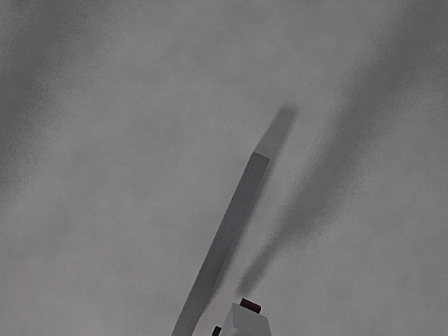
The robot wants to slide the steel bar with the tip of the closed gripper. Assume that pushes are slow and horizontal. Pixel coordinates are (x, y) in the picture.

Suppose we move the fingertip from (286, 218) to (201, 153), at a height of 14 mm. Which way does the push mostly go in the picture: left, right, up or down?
left

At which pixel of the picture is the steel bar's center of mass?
(220, 245)

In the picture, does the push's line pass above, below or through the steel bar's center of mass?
Above it

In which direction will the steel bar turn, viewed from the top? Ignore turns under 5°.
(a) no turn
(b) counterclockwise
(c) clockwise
b
